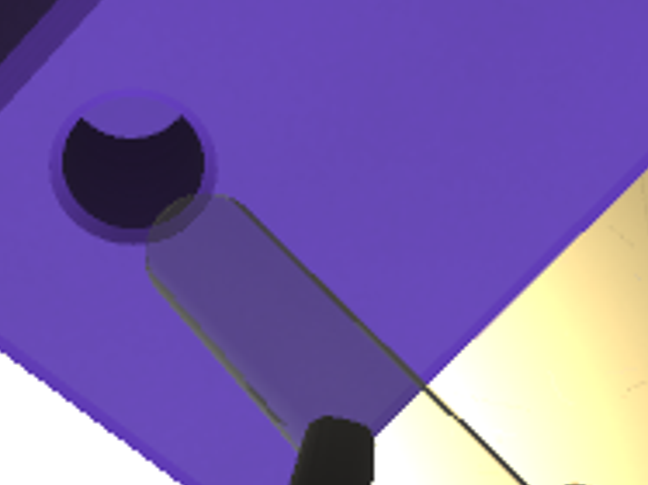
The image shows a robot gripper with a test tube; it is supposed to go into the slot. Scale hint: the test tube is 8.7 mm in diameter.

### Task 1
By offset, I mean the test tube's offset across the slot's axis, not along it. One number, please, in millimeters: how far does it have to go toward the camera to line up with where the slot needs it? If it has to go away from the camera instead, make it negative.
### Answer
+4.5 mm
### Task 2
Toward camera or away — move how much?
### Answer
4.5 mm toward the camera.
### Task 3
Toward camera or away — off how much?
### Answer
4.5 mm away from the camera.
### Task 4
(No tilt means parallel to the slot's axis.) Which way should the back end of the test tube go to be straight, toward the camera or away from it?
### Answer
Toward the camera, by 2.6°.
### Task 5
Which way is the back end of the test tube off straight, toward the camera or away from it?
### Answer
Away from the camera, by 2.6°.
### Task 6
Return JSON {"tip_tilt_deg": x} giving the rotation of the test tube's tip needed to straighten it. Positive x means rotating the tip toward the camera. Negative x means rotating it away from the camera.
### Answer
{"tip_tilt_deg": -2.6}
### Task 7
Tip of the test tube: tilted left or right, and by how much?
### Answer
Left by 18.8°
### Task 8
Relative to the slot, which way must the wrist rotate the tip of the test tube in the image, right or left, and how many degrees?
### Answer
Right, 18.8 degrees
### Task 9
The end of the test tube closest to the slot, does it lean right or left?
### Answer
It leans left.
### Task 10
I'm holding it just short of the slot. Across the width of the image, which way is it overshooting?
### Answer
To the right.
